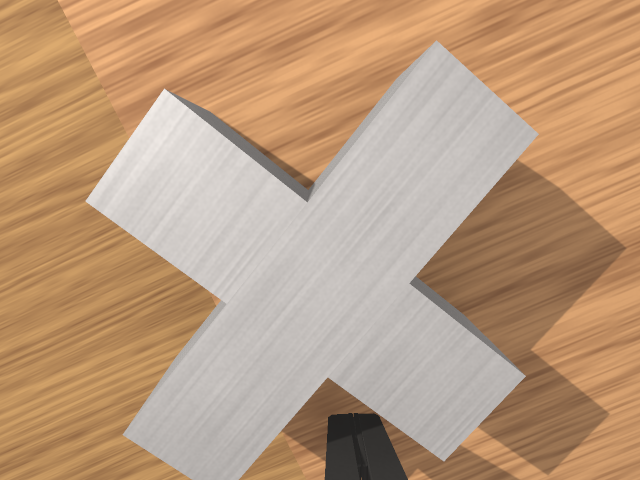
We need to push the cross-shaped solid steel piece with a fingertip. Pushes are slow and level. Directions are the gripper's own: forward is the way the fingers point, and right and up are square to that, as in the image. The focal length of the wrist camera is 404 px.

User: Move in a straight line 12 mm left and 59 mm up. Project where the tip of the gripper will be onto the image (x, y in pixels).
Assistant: (303, 195)

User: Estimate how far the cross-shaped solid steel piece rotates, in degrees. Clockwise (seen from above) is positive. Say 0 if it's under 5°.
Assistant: 0

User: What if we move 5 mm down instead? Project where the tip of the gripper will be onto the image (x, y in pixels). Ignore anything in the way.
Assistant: (352, 437)

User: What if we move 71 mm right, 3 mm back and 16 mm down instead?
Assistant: (620, 472)

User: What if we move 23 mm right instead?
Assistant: (439, 417)

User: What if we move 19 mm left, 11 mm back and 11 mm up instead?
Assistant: (275, 408)

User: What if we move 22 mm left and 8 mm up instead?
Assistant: (266, 393)

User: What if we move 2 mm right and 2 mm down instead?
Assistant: (362, 427)
